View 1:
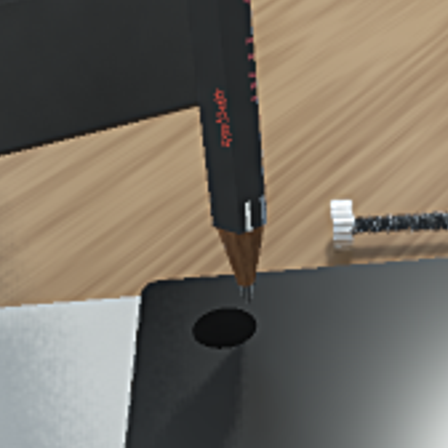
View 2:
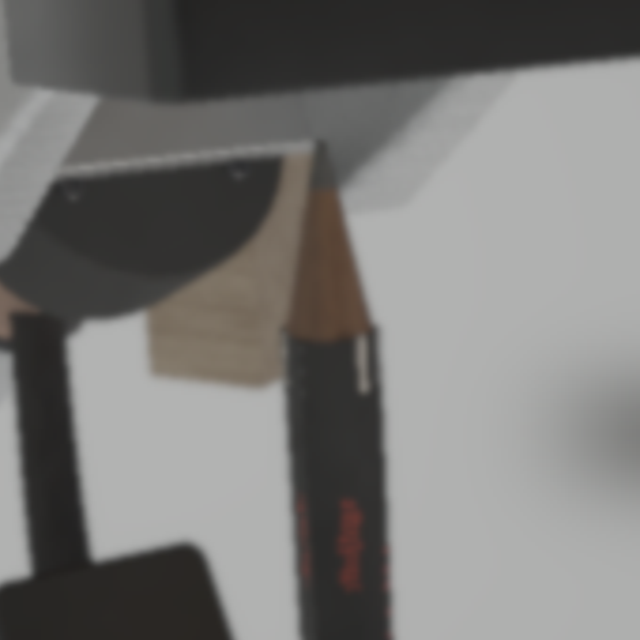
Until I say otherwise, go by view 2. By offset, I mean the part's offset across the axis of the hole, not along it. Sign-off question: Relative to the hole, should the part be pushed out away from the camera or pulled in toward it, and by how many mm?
In toward the camera, 1 mm
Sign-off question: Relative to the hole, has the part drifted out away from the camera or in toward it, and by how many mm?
Out away from the camera, 1 mm
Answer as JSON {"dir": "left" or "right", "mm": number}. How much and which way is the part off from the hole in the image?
{"dir": "right", "mm": 3}
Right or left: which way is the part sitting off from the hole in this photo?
right
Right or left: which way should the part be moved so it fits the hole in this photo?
left
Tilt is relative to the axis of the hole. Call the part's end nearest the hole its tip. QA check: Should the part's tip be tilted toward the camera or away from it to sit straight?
The tip should be tilted 3.3° away from the camera.
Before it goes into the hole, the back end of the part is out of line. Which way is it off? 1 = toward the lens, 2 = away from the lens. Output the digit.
2
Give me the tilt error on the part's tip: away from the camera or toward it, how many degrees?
Toward the camera, 3.3°
